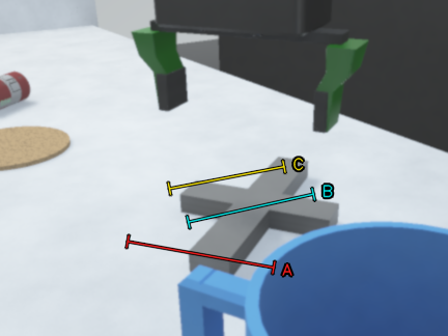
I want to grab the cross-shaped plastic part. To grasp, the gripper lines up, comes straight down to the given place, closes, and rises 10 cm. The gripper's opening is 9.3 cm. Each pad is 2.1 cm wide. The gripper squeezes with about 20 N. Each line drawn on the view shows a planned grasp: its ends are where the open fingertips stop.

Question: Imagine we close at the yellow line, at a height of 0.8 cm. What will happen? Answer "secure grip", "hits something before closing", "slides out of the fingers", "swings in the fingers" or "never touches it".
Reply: hits something before closing
